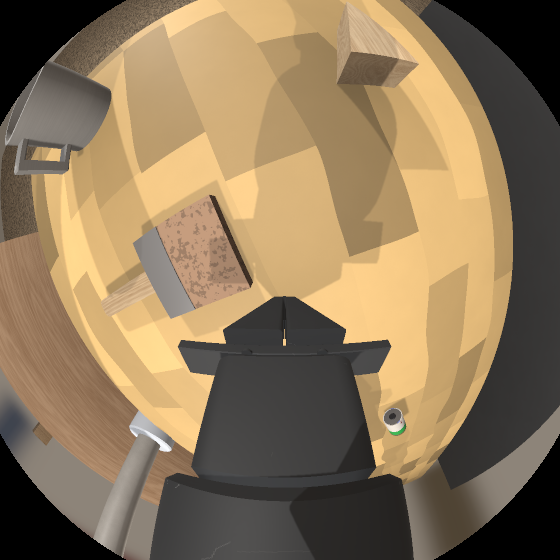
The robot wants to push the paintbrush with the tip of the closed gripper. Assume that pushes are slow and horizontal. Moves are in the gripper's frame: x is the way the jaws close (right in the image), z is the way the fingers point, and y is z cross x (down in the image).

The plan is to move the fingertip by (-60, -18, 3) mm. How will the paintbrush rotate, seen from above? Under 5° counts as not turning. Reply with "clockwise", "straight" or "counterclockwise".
counterclockwise
